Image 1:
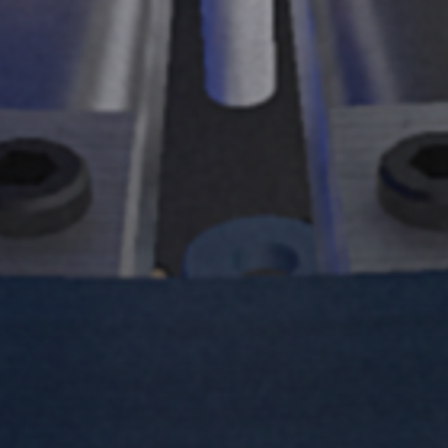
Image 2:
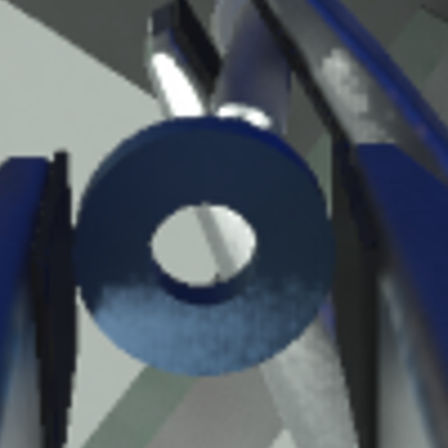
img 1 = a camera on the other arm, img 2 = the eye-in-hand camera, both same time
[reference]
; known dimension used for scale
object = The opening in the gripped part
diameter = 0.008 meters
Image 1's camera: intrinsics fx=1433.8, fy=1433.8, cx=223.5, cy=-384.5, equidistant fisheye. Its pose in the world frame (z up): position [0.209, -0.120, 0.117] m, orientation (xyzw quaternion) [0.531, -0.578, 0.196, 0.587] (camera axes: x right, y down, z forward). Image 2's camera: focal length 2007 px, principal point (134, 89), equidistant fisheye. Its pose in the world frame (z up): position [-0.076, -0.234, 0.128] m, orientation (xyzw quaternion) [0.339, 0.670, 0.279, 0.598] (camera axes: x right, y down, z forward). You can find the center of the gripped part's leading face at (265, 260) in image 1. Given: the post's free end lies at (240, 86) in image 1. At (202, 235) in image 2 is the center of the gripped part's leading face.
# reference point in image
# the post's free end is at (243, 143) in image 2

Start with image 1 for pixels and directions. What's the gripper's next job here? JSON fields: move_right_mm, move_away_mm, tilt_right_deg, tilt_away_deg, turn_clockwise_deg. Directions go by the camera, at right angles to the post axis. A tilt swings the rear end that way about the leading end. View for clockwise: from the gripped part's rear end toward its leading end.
{"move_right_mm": -1.9, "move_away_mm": -0.3, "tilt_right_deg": 2, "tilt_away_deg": 6, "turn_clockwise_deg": 0}
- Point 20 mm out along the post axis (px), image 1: (247, 225)
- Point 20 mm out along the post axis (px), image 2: (231, 205)
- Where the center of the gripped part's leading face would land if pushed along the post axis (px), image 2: (222, 150)
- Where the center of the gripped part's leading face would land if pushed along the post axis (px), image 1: (258, 83)
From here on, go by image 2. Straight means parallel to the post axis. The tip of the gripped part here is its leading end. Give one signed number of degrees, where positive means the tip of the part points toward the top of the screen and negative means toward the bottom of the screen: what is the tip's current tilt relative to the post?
4
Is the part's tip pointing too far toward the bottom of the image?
No
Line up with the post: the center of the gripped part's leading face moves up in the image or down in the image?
Up
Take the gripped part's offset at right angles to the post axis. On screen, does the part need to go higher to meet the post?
Yes
